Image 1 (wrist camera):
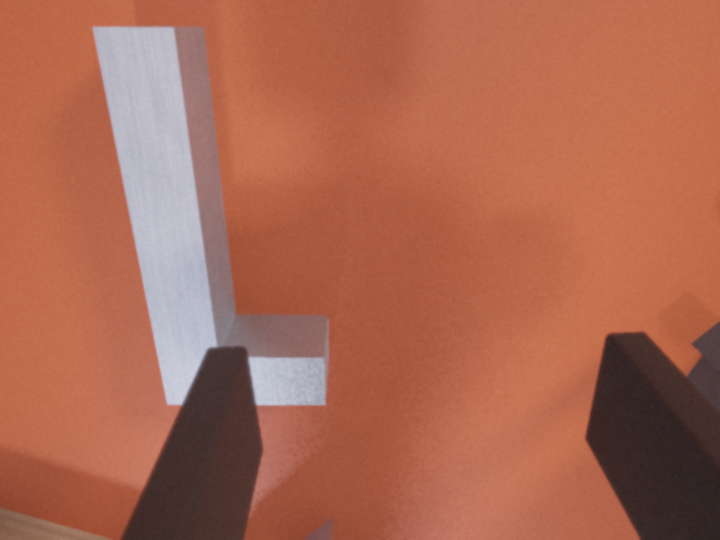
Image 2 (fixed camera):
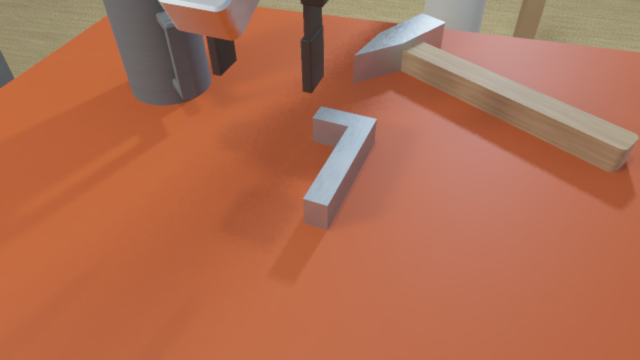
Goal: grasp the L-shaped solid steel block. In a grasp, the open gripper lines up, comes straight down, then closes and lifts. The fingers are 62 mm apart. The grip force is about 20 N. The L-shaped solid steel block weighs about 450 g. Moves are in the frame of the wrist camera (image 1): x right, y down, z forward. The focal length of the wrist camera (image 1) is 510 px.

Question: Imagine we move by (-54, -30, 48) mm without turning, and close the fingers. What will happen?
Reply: It's held firmly, and lifts cleanly.
